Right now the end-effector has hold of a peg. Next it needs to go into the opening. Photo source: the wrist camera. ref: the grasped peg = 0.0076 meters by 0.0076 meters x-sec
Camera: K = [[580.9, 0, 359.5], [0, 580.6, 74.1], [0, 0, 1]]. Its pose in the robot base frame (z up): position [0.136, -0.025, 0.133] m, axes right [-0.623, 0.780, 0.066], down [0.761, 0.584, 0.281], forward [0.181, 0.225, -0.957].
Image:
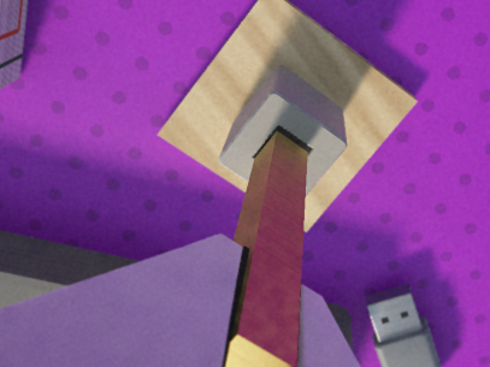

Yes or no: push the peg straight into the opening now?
Yes. It's lined up and straight, so push it straight in.
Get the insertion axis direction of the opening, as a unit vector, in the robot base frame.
[0.00, 0.00, -1.00]
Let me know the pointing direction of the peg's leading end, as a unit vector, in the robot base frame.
[0.00, 0.00, -1.00]
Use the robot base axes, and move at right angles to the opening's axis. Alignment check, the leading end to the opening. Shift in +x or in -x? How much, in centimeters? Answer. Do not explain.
0.0 cm
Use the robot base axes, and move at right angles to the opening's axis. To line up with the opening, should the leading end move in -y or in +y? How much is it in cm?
0.0 cm
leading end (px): (281, 155)
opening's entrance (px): (283, 153)
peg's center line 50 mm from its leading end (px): (253, 332)
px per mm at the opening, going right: 5.0
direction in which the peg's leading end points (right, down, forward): [-0.06, -0.28, 0.96]
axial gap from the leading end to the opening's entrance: 0.2 cm
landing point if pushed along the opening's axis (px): (281, 152)
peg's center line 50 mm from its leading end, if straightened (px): (253, 332)
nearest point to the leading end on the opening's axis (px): (282, 156)
